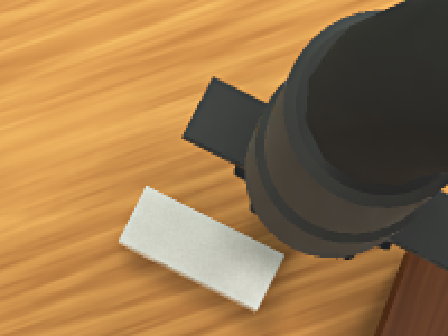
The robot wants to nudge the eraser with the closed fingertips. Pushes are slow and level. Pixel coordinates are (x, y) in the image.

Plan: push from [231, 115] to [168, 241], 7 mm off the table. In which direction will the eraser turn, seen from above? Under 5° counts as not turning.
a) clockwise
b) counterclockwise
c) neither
b
